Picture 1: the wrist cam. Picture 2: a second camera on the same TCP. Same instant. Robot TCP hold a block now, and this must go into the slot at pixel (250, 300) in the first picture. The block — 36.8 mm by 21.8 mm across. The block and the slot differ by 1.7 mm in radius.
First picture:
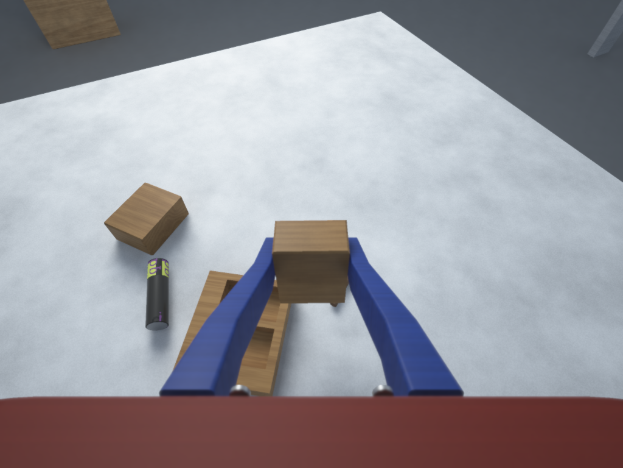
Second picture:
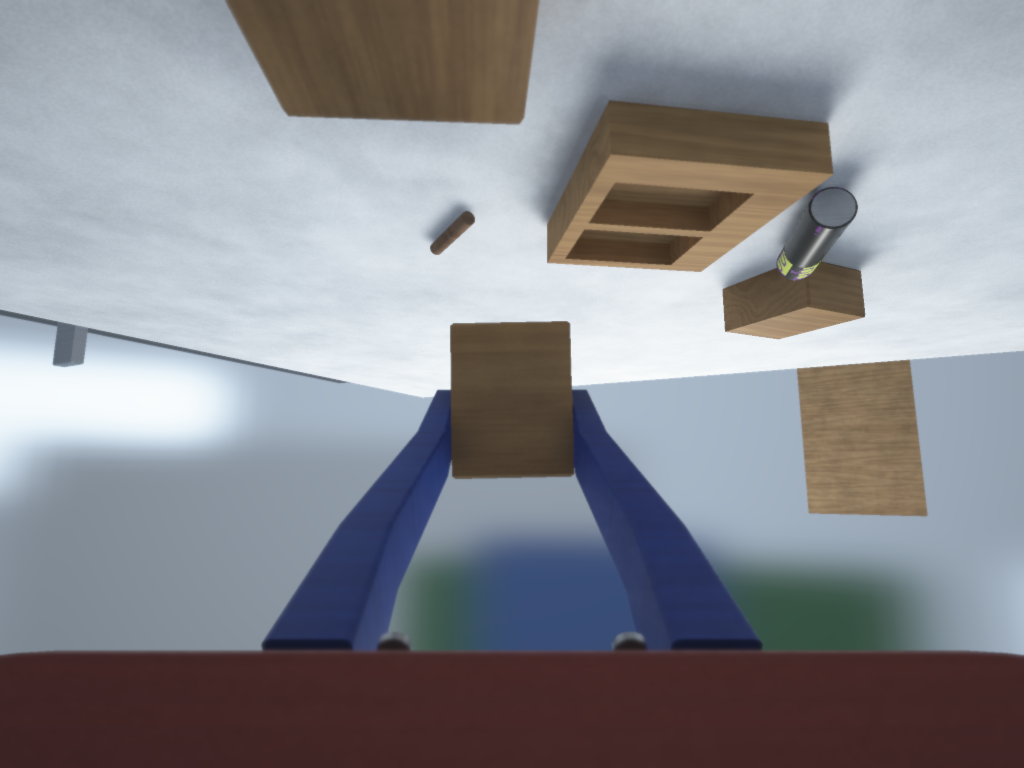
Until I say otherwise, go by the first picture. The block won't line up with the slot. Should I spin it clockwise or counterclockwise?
Spin it 8.9° clockwise.
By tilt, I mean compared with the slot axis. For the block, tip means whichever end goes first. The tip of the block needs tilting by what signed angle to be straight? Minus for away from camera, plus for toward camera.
-5.8°
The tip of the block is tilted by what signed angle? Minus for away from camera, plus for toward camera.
+5.8°
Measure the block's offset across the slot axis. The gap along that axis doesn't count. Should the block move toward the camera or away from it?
away
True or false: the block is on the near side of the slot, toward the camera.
True
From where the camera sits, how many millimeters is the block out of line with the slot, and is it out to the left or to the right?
39 mm, to the right
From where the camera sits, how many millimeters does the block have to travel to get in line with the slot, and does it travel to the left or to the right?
39 mm, to the left
